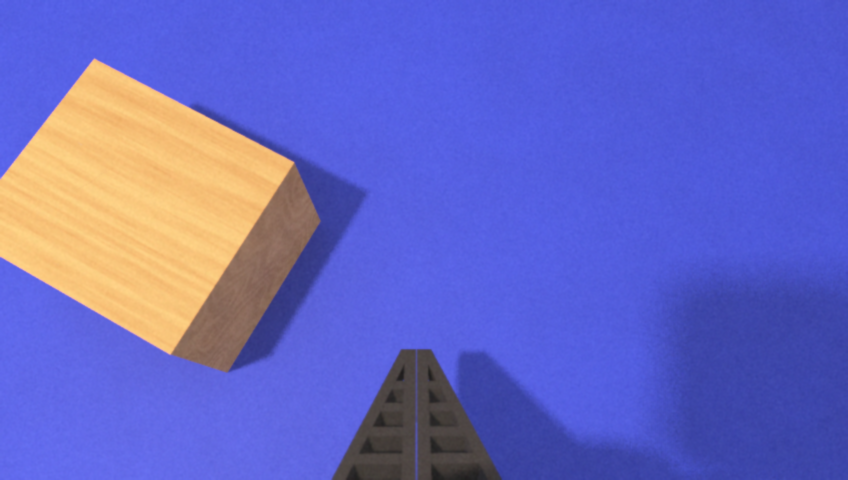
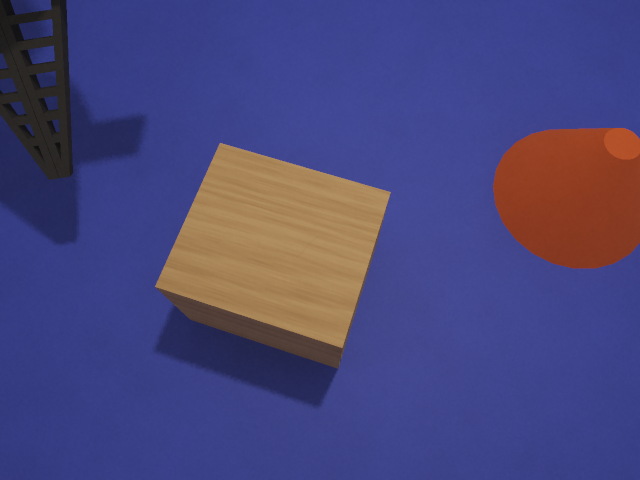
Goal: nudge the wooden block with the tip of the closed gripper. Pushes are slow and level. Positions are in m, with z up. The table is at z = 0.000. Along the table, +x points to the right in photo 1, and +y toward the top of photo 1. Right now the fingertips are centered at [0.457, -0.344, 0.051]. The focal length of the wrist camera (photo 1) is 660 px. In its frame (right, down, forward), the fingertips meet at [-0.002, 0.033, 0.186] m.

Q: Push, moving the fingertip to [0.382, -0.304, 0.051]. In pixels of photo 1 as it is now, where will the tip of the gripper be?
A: [165, 219]

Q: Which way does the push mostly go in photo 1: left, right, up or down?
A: left

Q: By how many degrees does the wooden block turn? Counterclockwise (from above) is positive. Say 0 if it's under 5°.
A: 0
